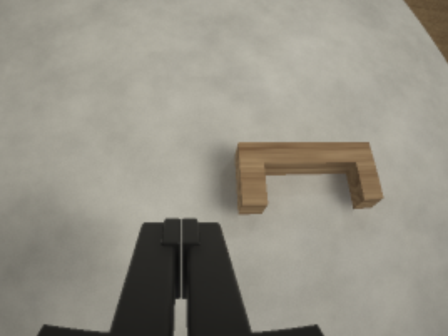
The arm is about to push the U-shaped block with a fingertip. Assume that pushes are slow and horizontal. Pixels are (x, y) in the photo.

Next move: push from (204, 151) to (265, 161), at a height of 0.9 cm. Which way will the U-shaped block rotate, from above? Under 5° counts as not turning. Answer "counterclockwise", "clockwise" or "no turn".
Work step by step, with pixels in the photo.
In the photo, it goes mostly right.
The center of mass is at (308, 169).
The push's line passes through the center of mass.
Pushing right, through the center of mass, slides it with almost no turn.
Answer: no turn
